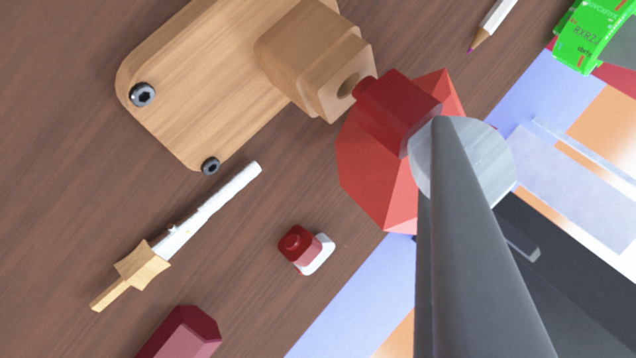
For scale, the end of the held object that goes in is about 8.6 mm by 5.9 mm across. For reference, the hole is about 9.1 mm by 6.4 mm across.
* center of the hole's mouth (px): [349, 85]
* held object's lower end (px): [361, 85]
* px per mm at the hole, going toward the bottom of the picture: 3.6
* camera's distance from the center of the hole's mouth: 14.8 cm
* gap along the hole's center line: 3.2 mm
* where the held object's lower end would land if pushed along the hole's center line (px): [353, 79]
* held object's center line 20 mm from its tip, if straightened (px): [414, 125]
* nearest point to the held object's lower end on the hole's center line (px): [357, 91]
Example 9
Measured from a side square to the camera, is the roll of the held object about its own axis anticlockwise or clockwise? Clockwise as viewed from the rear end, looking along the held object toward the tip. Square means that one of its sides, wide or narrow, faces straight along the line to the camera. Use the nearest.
clockwise
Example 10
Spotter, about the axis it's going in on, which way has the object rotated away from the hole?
Clockwise
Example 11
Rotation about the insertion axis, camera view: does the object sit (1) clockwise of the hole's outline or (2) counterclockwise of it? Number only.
1
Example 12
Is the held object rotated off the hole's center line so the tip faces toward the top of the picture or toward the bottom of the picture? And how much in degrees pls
1 degree up
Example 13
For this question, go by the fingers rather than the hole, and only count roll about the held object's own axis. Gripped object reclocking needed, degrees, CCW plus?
-10°
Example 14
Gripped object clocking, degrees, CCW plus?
+10°
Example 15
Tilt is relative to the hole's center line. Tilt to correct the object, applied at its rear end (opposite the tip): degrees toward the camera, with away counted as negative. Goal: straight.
4°
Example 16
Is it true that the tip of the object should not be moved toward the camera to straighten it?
Yes
